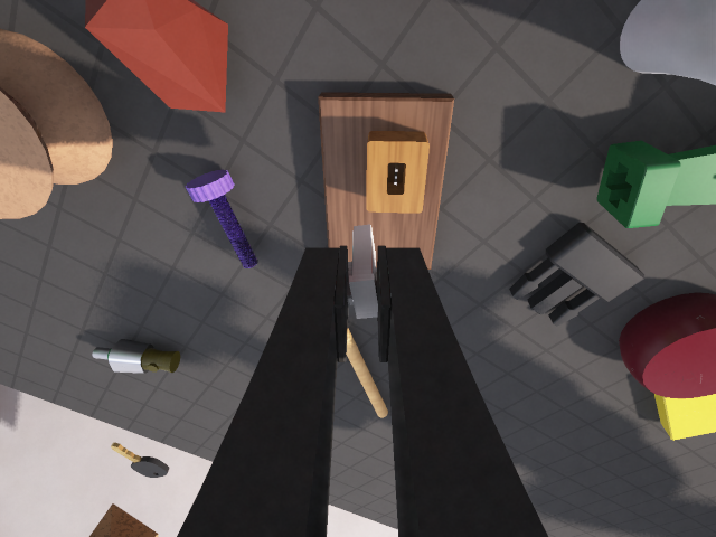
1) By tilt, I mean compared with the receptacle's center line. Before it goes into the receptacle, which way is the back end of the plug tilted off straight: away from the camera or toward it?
The back end is tilted 2° away from the camera.
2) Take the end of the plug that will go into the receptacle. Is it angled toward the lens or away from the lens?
Toward the lens
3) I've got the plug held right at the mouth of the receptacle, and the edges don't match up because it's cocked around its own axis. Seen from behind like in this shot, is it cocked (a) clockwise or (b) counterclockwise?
b
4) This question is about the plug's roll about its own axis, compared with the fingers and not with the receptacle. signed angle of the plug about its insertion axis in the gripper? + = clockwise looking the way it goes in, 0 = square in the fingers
-8°
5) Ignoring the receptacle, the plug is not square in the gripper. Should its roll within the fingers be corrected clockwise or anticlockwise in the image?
Clockwise
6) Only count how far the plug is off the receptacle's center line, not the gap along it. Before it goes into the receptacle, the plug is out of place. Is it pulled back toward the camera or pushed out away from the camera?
Pushed out
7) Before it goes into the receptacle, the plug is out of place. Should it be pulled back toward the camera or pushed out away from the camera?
Pulled back
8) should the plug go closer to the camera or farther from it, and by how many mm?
closer to the camera, 8 mm
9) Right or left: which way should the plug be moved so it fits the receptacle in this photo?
right
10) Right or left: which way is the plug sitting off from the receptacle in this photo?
left
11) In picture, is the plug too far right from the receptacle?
No
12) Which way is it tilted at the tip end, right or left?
left
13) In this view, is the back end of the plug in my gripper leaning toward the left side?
No
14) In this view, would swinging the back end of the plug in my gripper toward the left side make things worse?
No
